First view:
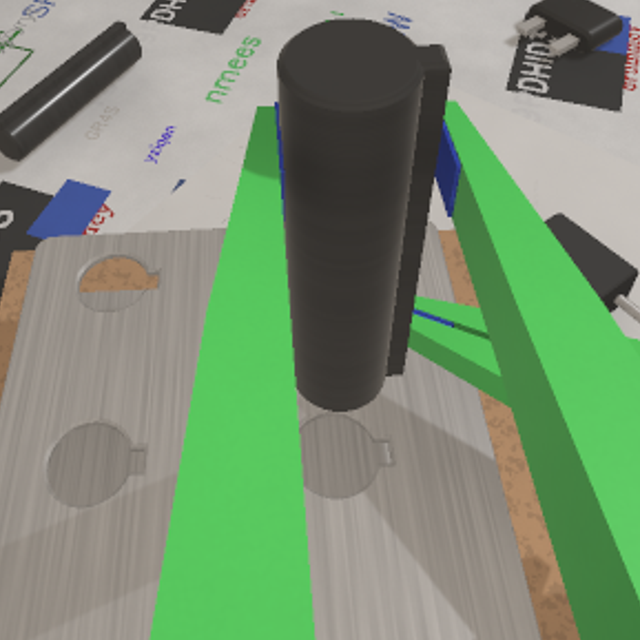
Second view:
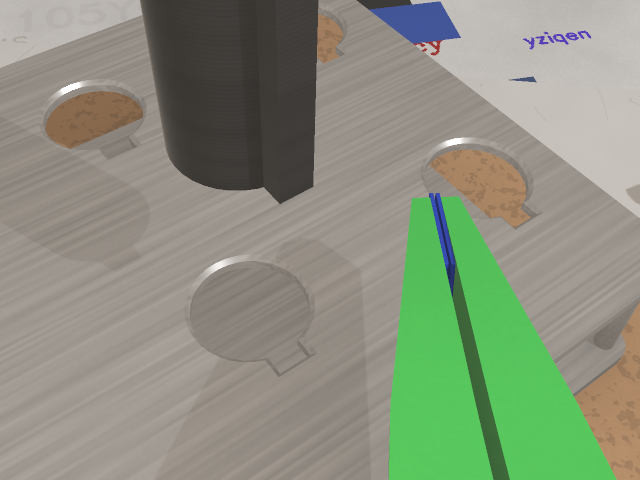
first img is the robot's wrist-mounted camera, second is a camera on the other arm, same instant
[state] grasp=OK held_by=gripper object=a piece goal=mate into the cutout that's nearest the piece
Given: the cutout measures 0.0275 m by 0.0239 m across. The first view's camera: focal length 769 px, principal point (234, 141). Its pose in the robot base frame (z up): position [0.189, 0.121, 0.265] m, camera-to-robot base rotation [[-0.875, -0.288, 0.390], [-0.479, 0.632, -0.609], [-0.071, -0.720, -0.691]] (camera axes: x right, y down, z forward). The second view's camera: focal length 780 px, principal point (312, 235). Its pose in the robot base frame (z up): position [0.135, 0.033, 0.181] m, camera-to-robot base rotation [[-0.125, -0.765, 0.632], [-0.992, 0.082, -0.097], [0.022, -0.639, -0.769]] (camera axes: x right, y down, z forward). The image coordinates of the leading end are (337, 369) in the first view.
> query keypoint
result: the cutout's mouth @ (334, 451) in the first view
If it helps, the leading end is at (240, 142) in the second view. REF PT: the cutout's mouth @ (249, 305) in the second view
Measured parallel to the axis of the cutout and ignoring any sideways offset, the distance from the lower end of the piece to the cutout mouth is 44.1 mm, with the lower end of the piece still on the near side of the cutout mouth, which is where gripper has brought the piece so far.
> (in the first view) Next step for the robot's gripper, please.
It's lined up and straight, so guide it straight in.
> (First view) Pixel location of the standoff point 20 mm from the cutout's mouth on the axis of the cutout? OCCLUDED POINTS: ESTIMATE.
(335, 417)
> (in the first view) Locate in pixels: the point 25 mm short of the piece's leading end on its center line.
(339, 310)
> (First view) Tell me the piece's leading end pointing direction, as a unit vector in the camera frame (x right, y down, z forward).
[0.07, 0.72, 0.69]
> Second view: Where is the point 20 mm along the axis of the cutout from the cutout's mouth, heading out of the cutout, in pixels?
(245, 241)
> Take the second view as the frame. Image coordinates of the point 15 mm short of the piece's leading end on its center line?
(234, 63)
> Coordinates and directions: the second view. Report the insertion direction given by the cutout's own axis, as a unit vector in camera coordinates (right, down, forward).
[-0.02, 0.64, 0.77]
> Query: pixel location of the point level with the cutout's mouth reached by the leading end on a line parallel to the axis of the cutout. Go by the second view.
(251, 304)
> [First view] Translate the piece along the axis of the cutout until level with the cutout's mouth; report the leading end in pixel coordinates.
(334, 450)
